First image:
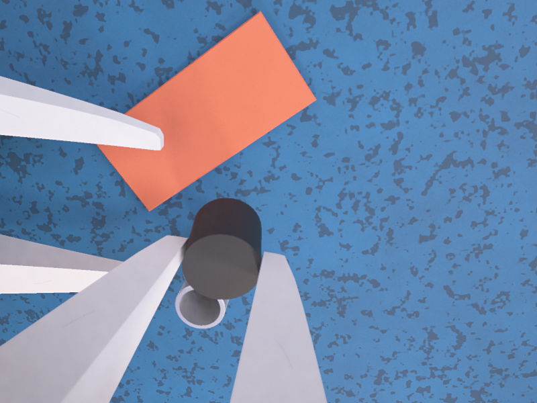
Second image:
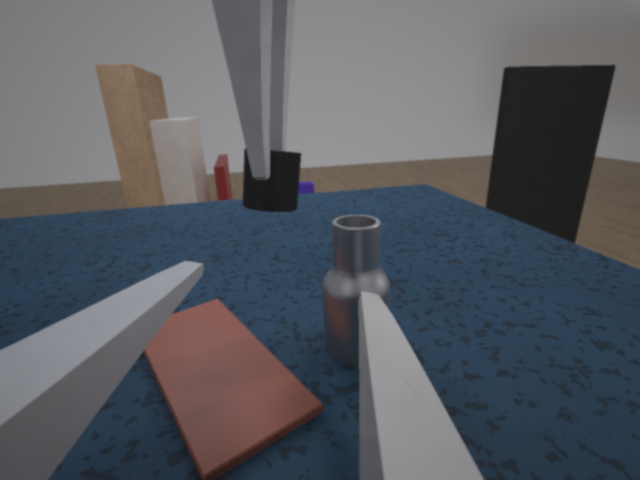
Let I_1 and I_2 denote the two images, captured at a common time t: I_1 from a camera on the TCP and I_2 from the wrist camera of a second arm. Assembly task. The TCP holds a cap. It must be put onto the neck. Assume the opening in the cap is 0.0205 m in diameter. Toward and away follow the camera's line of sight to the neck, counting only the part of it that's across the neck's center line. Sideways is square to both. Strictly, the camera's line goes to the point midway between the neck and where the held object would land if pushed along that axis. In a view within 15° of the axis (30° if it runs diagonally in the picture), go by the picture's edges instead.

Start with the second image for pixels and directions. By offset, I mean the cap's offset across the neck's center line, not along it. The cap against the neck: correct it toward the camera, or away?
toward the camera
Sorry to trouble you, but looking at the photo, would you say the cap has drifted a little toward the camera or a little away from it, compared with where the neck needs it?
away
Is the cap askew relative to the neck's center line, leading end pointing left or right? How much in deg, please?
left, 7.3°
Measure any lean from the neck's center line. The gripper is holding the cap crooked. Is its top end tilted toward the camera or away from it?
away
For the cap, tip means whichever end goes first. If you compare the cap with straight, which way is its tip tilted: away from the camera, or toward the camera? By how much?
Toward the camera, 5.8 degrees
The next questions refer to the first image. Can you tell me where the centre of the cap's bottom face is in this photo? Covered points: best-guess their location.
(227, 227)
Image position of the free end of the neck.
(199, 307)
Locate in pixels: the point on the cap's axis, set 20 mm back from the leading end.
(222, 260)
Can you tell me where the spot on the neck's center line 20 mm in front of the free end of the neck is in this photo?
(185, 340)
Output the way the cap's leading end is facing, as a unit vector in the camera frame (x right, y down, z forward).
[-0.02, -0.45, 0.89]
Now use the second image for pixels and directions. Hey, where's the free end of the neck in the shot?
(356, 221)
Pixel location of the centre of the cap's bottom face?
(270, 207)
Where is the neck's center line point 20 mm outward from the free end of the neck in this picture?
(356, 172)
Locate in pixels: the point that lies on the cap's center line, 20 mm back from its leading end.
(272, 160)
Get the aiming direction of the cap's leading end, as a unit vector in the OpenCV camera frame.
[-0.09, 0.96, 0.25]
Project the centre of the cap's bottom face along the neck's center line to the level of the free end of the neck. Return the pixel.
(270, 216)
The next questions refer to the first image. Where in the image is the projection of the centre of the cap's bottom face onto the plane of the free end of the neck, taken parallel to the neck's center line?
(229, 223)
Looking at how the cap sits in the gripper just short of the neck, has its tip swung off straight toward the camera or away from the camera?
Its tip has swung 4.6° toward the camera.
